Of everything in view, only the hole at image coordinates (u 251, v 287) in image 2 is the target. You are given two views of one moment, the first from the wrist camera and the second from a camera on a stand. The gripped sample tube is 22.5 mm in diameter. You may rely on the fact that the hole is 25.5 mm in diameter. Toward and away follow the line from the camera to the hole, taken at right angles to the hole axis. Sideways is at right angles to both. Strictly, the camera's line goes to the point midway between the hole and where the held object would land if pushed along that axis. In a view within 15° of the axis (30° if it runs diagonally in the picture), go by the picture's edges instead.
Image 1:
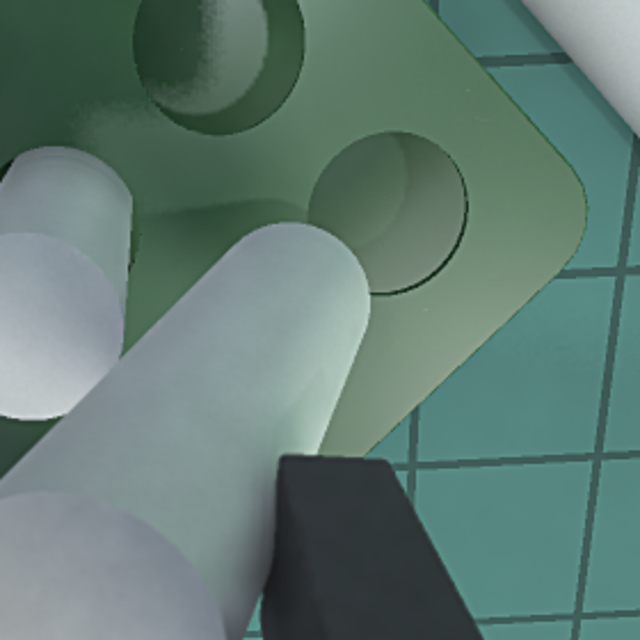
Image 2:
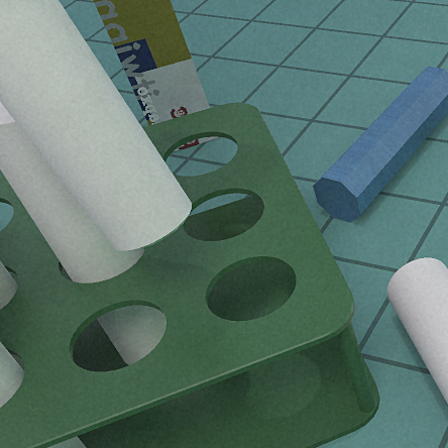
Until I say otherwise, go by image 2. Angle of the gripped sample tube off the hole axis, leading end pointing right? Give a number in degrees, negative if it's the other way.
9
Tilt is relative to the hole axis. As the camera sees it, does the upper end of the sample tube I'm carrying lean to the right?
No
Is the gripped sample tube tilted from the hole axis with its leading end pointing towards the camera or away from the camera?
towards
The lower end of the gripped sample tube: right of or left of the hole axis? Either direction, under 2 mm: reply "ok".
left
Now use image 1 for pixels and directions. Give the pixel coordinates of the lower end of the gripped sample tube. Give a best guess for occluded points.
x=291, y=302
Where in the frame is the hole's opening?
x=387, y=216
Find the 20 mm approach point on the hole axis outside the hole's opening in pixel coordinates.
x=413, y=245
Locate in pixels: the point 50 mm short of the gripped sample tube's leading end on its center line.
x=213, y=420
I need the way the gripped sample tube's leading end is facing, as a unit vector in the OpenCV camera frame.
[0.24, -0.43, 0.87]
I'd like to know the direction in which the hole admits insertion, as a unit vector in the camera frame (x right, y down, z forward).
[-0.03, -0.46, 0.89]
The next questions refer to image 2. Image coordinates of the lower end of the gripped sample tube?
x=153, y=226
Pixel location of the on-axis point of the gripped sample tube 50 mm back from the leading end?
x=25, y=46
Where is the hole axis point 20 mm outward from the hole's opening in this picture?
x=229, y=234
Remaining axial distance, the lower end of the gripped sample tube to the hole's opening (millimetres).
23.9 mm
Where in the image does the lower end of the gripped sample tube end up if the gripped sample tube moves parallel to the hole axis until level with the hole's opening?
x=185, y=290
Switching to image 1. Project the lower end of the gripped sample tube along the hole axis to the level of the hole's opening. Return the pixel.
x=275, y=261
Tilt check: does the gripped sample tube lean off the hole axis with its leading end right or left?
right
